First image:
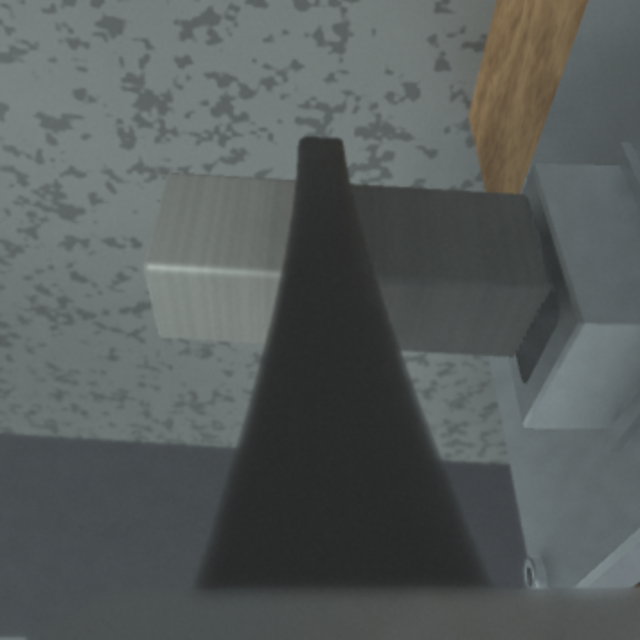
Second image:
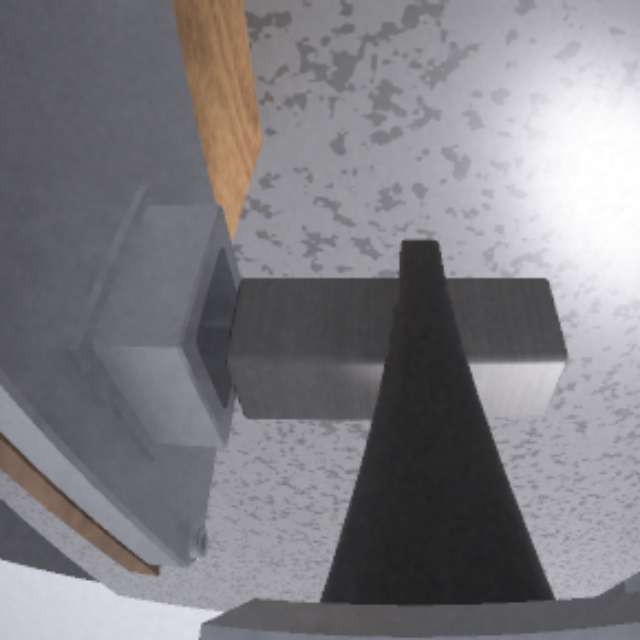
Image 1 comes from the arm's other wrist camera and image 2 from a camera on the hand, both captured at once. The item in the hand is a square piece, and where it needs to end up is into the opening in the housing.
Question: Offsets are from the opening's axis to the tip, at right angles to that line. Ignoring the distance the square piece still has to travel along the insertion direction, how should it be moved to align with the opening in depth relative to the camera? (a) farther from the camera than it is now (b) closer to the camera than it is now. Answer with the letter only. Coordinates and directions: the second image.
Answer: b

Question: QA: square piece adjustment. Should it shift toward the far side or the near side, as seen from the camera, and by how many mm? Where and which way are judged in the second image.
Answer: Near side, 3.3 mm

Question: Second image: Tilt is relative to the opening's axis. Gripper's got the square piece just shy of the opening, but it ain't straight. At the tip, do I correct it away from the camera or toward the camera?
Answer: Away

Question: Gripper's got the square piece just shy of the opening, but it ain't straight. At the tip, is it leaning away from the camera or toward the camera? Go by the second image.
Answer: Toward

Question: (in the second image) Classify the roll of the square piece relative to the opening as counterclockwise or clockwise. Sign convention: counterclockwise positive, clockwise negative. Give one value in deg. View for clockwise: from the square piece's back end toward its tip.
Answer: -1

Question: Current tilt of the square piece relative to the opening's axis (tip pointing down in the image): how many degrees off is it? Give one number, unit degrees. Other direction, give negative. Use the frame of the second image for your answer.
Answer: +1
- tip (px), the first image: [521, 276]
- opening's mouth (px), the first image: [526, 296]
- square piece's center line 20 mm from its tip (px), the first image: [351, 266]
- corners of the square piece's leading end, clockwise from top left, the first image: [528, 196], [550, 290], [515, 355], [499, 265]
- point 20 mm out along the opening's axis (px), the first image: [362, 293]
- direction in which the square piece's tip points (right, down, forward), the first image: [1.00, 0.06, 0.02]
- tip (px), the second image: [241, 349]
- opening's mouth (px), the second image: [223, 328]
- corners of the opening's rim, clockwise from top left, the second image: [222, 240], [245, 319], [226, 414], [194, 341]
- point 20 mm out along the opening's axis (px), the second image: [375, 331]
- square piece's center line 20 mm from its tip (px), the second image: [388, 349]
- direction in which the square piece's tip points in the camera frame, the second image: [-1.00, 0.00, -0.08]
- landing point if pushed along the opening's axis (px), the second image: [229, 349]
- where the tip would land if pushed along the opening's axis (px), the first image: [536, 276]

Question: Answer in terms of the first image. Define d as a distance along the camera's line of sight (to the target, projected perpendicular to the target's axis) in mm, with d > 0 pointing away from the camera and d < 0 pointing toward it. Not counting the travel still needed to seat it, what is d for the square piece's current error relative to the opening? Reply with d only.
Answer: -3.5

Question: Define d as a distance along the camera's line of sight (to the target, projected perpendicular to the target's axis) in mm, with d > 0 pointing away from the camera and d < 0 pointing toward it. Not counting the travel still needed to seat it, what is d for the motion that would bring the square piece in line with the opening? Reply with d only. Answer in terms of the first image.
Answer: 3.5

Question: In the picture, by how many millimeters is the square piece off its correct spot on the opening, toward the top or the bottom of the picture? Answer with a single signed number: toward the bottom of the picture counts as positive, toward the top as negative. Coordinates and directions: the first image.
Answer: -2.4 mm

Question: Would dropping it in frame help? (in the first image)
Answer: Yes
